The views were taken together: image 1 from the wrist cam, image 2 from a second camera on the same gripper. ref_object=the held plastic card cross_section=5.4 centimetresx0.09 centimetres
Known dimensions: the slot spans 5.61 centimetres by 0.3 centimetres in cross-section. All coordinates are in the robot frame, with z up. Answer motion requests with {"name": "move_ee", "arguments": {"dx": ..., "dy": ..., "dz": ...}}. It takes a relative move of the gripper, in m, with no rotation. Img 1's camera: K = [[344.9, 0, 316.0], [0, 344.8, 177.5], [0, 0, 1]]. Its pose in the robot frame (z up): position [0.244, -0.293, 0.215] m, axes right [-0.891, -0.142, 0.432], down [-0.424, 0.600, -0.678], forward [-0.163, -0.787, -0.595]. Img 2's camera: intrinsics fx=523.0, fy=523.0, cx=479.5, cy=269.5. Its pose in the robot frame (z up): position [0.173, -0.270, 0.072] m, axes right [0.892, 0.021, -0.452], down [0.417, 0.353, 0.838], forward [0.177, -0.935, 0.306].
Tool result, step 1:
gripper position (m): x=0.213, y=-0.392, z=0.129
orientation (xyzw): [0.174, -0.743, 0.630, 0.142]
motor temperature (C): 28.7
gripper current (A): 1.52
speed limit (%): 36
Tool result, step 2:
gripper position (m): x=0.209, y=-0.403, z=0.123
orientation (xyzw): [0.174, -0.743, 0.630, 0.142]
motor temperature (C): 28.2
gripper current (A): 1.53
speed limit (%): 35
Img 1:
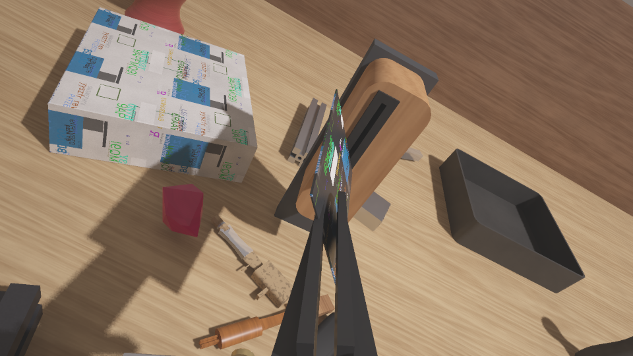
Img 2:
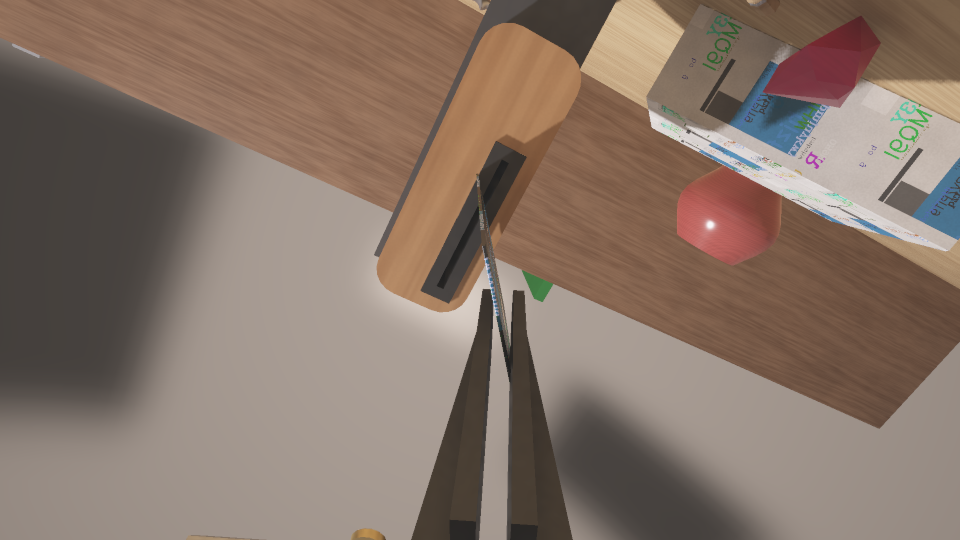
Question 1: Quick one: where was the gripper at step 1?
x=0.213, y=-0.392, z=0.129
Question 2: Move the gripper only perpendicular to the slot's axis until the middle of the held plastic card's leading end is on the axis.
{"name": "move_ee", "arguments": {"dx": -0.009, "dy": 0.000, "dz": -0.002}}
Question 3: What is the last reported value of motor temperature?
28.2 C
